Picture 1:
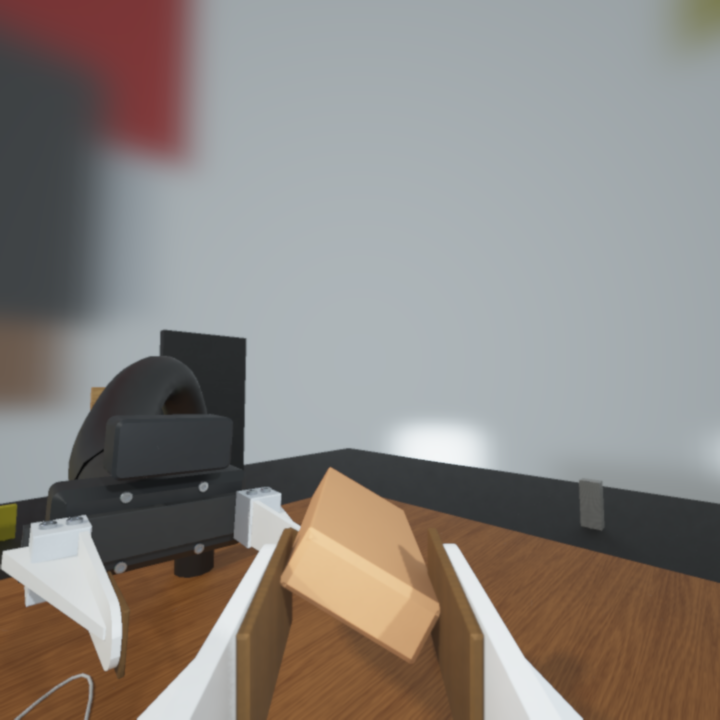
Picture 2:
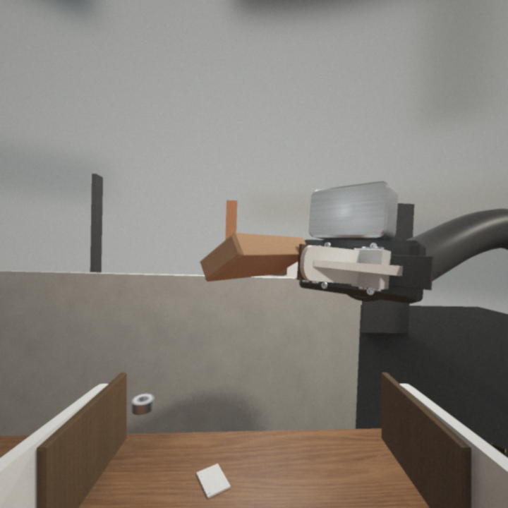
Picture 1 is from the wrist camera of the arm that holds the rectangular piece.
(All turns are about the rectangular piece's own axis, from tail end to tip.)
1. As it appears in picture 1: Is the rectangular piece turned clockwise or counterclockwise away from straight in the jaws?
clockwise
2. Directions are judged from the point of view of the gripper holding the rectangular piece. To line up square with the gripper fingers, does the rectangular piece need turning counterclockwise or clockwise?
counterclockwise
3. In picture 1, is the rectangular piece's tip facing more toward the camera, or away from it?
away
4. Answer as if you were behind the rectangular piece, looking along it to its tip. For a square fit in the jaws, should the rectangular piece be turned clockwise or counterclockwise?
counterclockwise
